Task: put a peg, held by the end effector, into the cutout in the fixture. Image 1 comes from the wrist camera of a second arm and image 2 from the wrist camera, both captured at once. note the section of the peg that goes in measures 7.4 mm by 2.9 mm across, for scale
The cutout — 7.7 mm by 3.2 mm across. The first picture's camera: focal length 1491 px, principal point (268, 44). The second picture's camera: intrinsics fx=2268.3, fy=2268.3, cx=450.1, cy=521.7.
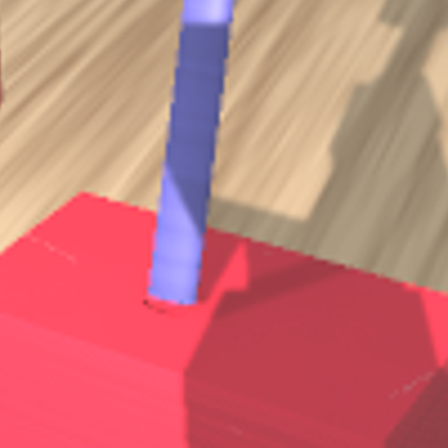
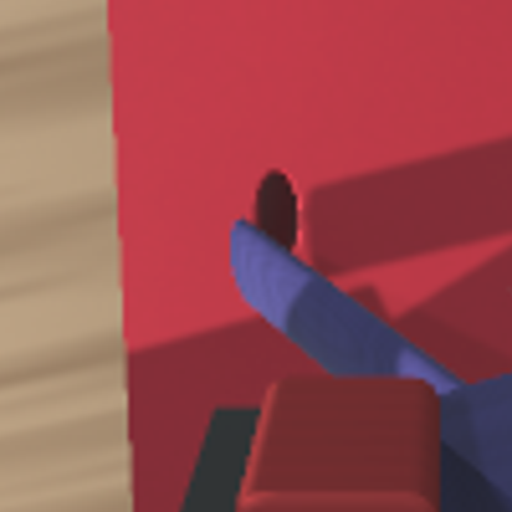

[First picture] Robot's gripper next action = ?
Tilt the peg's rear end 11° to the left and 15° toward the viewer, pivoting on its tip. Turn it 11° clockwise, as seen from its rear end. Shift the peg 0.8 mm to the left and 3.4 mm away from the viewer. Then slide it straight in.

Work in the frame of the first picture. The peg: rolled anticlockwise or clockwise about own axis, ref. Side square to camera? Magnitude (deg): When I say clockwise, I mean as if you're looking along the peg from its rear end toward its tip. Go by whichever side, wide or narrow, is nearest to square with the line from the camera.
Can't tell exactly from this view: probably between 34° clockwise and 3° anticlockwise. A closer look or another angle would help.
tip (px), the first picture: (171, 299)
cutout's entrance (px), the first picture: (166, 305)
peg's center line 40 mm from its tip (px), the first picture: (206, 26)
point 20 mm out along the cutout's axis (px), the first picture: (157, 186)
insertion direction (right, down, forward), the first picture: [0.04, 0.91, 0.42]
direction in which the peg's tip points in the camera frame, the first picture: [-0.13, 0.98, 0.15]
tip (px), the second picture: (248, 262)
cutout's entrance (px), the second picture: (278, 219)
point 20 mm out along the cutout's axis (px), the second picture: (268, 278)
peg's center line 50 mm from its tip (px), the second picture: (477, 446)
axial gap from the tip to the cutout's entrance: 3.3 mm
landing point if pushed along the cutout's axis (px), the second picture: (250, 253)
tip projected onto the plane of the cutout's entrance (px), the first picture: (173, 318)

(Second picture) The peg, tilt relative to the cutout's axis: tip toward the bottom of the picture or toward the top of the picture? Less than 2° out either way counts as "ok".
ok
